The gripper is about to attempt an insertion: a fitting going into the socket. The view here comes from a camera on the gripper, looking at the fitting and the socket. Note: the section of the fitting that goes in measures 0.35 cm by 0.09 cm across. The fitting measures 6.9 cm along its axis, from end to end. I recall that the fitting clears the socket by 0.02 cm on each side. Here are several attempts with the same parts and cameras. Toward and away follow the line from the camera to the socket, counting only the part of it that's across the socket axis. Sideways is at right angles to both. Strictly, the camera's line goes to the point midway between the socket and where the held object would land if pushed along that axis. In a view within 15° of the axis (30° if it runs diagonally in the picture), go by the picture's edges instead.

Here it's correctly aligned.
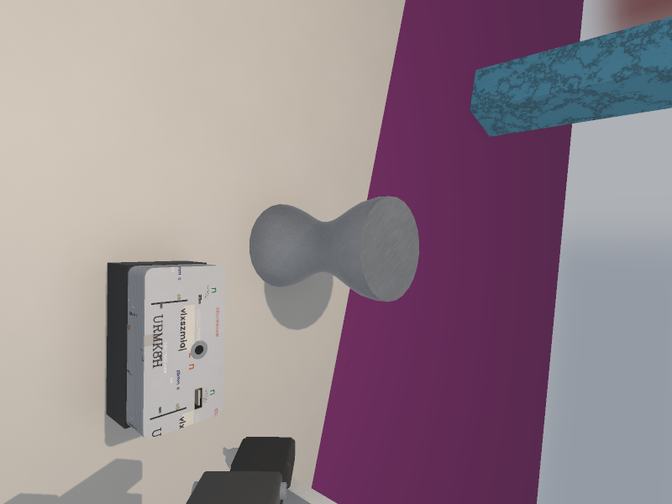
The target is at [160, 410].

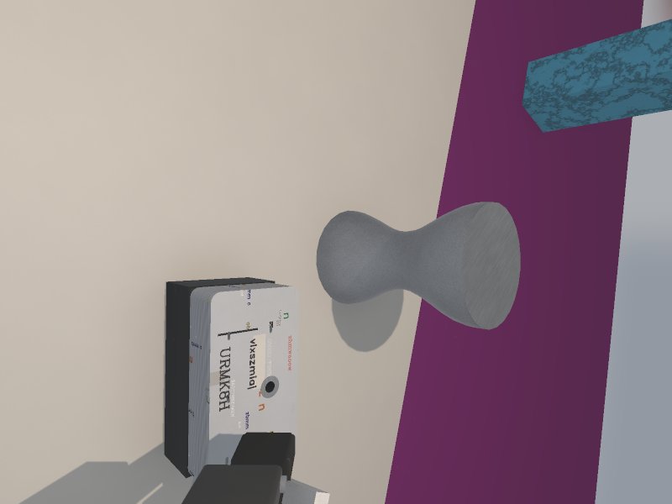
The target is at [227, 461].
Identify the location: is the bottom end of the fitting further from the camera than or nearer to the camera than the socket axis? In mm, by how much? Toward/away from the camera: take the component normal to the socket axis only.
Nearer, 0.7 mm
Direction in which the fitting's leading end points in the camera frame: [-0.67, 0.19, 0.72]

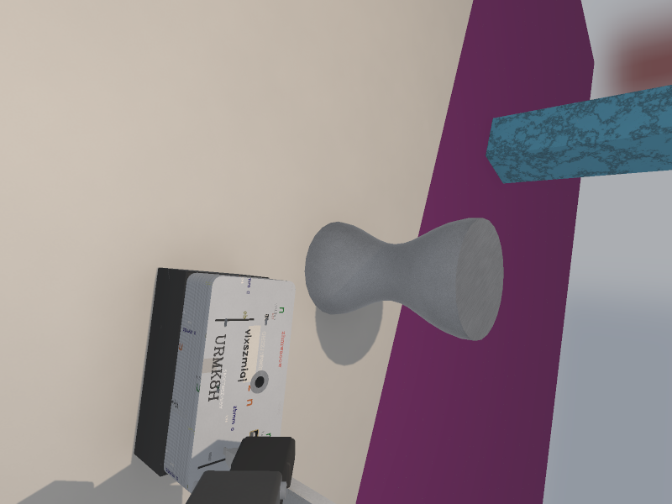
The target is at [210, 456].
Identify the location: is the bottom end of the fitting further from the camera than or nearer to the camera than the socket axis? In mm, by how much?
Further, 5.1 mm
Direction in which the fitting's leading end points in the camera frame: [-0.75, -0.02, 0.66]

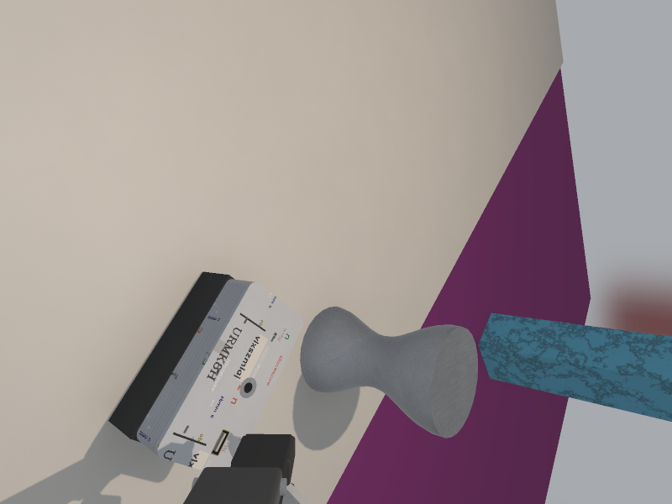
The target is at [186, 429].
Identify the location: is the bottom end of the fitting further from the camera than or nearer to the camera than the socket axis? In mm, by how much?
Further, 5.3 mm
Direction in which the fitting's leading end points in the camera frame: [-0.67, -0.18, 0.72]

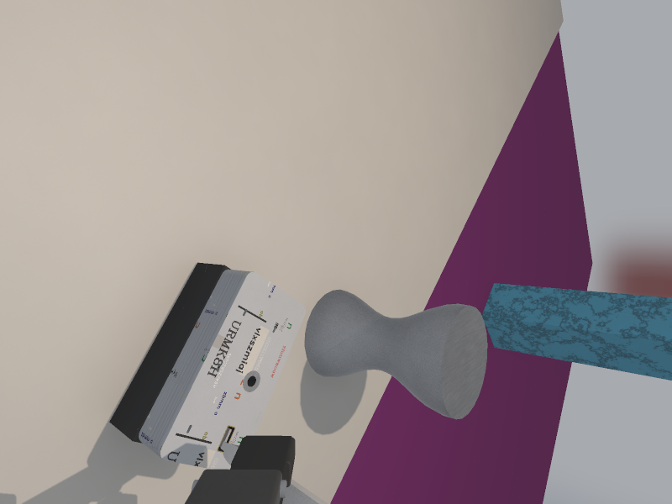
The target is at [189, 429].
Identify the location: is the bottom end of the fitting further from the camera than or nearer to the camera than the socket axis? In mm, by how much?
Further, 9.3 mm
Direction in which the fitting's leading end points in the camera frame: [-0.77, -0.11, 0.63]

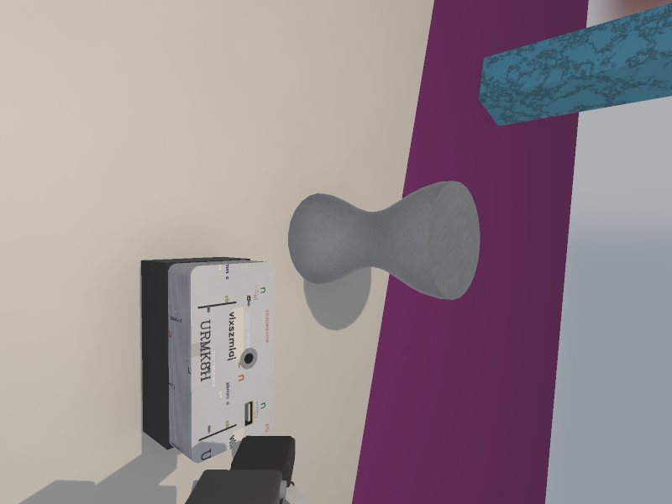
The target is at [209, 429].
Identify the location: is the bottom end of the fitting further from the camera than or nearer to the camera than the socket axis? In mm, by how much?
Further, 2.6 mm
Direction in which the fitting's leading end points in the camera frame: [-0.64, -0.08, 0.76]

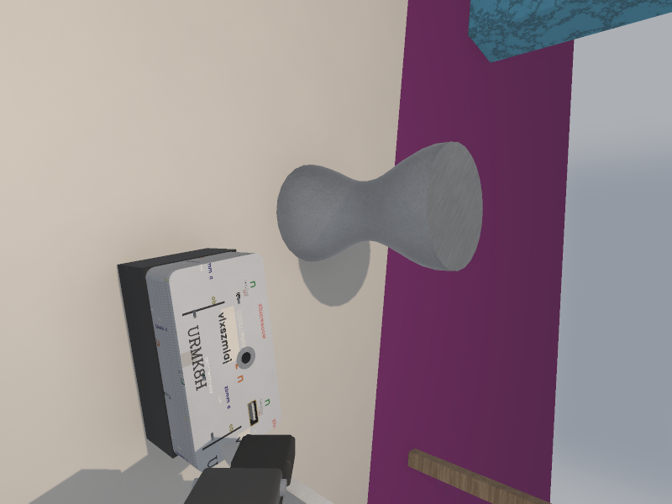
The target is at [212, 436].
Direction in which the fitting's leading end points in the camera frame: [-0.80, -0.14, 0.58]

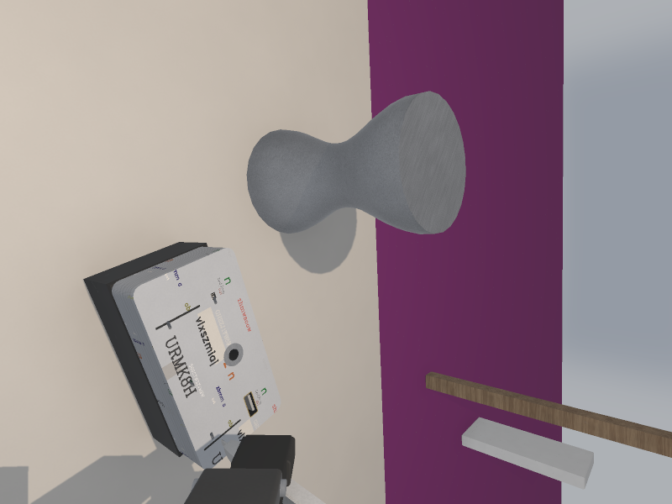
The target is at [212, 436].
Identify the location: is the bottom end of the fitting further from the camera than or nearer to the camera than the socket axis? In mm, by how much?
Further, 0.1 mm
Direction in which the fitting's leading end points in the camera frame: [-0.77, -0.15, 0.62]
